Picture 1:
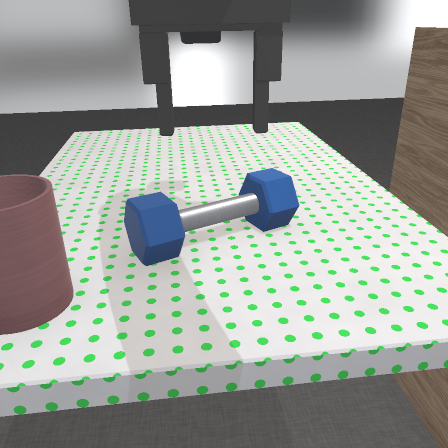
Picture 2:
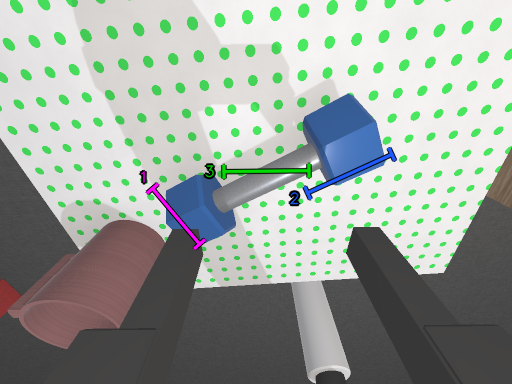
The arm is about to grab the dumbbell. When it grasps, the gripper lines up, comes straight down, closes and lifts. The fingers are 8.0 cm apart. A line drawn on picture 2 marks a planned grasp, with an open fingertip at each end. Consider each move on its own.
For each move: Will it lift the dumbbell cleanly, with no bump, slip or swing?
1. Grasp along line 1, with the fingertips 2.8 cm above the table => No
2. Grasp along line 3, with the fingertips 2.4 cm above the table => No
